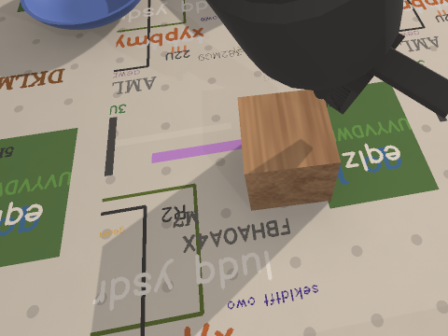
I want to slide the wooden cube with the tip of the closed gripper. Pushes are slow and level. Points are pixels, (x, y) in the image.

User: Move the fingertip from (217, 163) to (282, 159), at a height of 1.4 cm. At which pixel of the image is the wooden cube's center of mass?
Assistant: (285, 150)

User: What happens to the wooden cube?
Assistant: It slides along with almost no turn.
